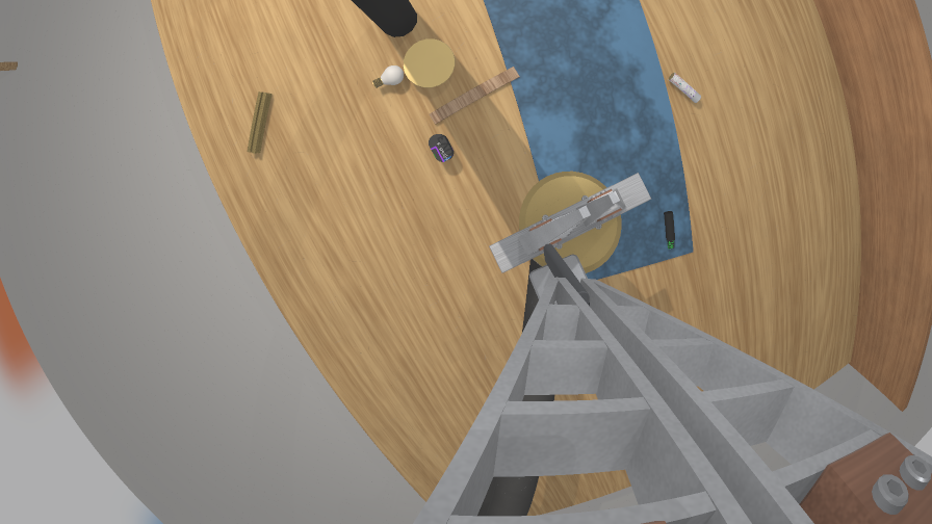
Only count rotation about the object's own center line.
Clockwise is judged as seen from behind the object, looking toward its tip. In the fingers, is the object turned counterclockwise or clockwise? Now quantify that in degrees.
13 degrees counterclockwise
